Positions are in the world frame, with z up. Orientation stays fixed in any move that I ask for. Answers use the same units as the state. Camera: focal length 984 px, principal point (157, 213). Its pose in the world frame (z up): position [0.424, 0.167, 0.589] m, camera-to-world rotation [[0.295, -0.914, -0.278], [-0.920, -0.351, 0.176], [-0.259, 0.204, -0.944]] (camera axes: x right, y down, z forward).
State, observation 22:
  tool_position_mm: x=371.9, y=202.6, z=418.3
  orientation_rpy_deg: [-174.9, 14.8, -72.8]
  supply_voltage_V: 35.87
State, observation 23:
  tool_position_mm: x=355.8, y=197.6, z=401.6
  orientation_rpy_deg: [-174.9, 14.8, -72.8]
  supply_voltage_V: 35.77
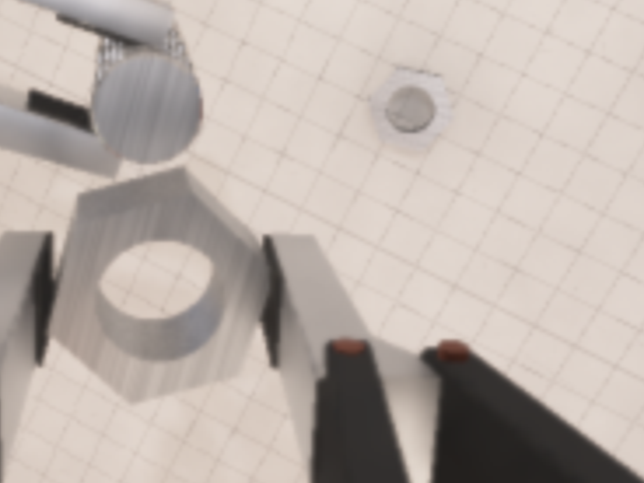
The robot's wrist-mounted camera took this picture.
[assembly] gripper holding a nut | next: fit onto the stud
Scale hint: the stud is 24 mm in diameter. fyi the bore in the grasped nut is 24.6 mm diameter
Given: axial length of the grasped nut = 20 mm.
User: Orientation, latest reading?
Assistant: [-174.9, 14.8, -72.8]
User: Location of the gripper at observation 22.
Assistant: x=371.9, y=202.6, z=418.3
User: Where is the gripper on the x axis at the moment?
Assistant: 355.8
